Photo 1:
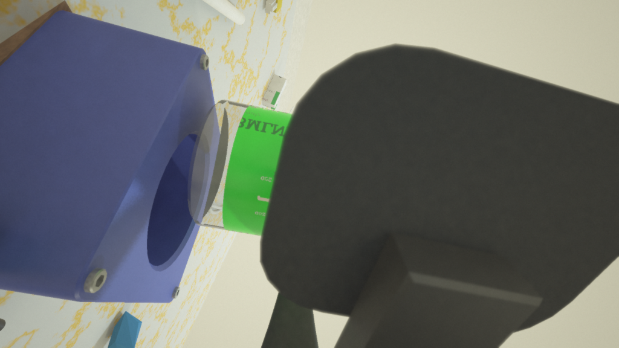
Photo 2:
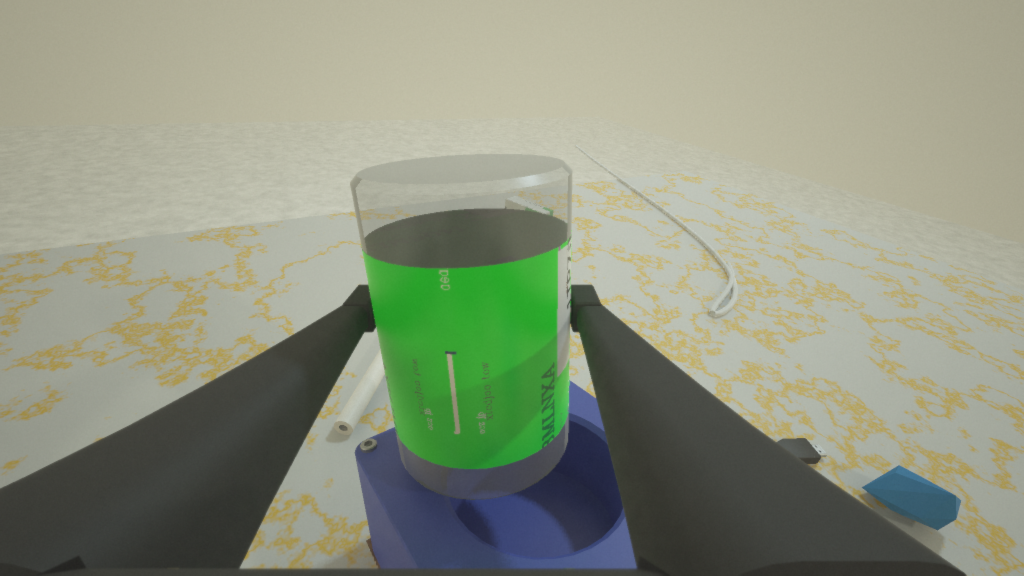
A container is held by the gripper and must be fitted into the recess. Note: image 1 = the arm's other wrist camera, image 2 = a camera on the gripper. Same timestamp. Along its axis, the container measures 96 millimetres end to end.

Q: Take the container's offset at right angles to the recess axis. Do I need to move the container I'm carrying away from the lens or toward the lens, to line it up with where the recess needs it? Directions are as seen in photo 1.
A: I need to move it away from the lens.

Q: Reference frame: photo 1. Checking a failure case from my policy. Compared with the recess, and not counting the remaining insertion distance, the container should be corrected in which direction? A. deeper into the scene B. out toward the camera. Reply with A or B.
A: A

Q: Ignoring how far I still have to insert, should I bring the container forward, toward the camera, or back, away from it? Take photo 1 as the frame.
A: I should bring it back.

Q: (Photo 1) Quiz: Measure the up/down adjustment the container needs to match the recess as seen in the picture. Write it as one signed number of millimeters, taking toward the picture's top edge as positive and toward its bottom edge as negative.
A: -20 mm

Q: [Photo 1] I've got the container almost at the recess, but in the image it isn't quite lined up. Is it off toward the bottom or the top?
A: top

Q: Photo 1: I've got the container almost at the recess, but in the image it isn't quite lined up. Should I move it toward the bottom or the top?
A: bottom

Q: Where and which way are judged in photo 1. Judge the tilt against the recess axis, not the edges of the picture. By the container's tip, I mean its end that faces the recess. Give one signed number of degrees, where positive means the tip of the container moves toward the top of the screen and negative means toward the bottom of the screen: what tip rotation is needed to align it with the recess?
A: 2

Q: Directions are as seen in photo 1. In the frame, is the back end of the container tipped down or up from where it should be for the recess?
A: up
